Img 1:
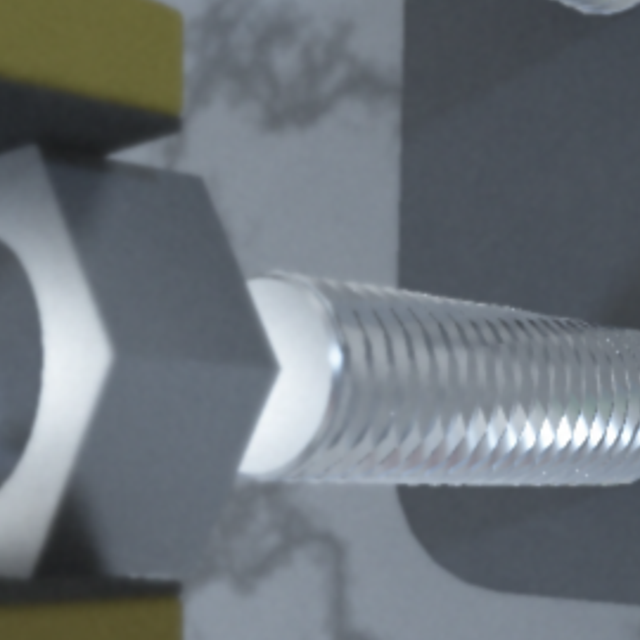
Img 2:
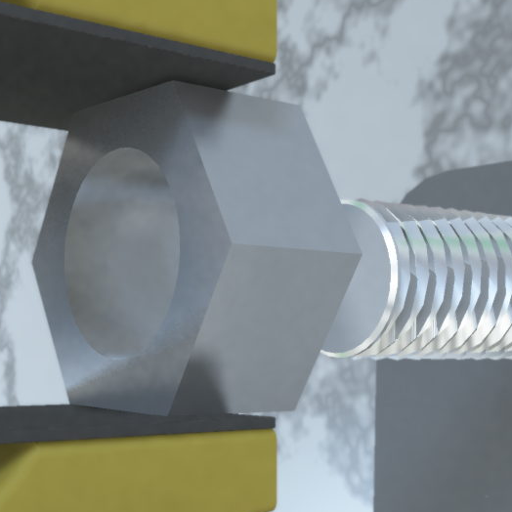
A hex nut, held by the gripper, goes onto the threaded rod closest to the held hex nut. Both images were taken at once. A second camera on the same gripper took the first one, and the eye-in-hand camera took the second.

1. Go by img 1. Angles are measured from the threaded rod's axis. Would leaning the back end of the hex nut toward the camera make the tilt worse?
No
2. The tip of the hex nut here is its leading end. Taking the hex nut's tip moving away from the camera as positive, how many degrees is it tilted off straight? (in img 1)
-2.2°
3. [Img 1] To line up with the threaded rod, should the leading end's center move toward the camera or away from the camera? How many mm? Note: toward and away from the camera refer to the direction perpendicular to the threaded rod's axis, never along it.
0.4 mm toward
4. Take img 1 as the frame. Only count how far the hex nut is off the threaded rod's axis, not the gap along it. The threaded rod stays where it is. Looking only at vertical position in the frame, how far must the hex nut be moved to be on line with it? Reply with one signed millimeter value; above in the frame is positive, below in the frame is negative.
+0.7 mm
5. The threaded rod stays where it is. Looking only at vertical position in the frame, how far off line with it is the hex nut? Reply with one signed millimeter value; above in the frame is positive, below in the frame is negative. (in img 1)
-0.7 mm
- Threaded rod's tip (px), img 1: (255, 376)
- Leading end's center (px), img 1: (130, 380)
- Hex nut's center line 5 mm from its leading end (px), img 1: (52, 374)
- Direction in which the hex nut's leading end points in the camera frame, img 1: [0.81, 0.00, 0.59]
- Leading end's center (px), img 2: (244, 262)
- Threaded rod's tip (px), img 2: (336, 278)
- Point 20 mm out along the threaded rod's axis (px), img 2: (97, 265)
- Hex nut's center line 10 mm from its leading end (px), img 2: (120, 254)
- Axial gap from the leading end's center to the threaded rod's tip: 8.9 mm
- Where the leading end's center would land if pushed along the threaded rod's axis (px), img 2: (341, 268)
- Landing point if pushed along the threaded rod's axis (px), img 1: (248, 389)
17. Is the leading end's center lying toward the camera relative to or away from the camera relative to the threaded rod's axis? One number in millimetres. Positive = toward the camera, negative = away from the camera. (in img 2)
+0.5
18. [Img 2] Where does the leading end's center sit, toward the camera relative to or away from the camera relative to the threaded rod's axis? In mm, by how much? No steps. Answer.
0.5 mm toward
